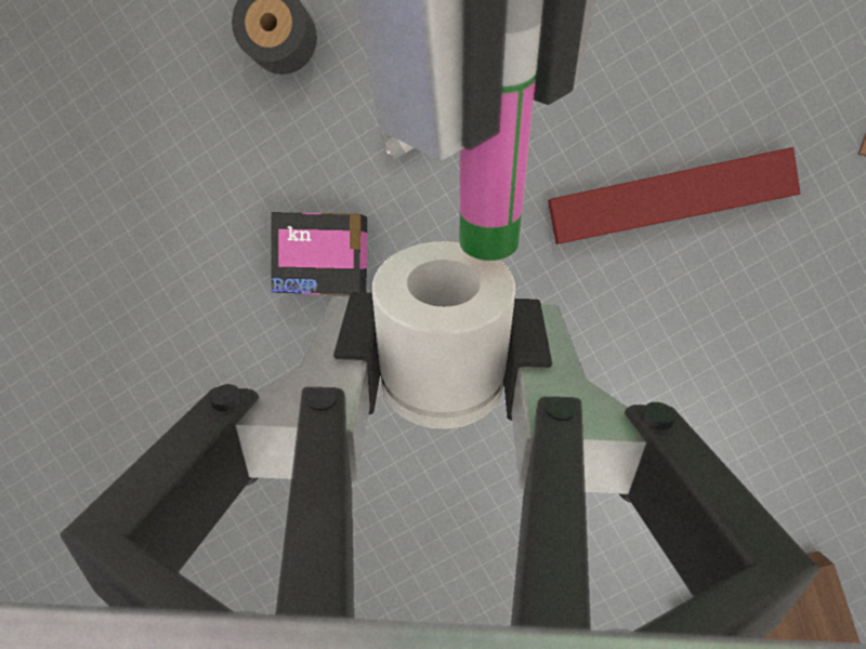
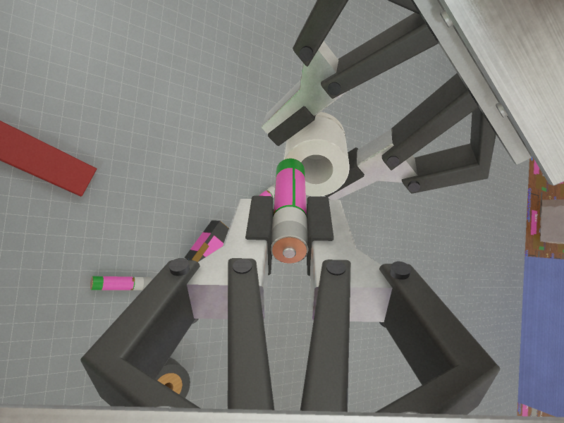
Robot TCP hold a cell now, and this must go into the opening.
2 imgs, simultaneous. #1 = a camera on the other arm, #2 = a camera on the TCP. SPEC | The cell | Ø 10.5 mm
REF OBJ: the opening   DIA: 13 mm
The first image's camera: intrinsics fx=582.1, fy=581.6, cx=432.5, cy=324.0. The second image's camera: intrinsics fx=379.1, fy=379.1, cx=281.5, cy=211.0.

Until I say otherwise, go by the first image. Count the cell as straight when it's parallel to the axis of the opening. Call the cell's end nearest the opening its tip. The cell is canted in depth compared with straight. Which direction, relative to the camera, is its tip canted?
Away from the camera
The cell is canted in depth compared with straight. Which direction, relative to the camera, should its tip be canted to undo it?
Toward the camera
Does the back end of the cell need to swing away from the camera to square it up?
Yes
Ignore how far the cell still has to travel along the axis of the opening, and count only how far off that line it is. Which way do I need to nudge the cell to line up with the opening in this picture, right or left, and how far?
Left, 7.6 mm
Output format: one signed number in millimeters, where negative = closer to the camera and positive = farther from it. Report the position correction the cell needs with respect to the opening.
-6.0
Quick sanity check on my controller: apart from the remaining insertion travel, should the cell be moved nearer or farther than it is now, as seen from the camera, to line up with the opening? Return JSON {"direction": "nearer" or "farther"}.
{"direction": "nearer"}
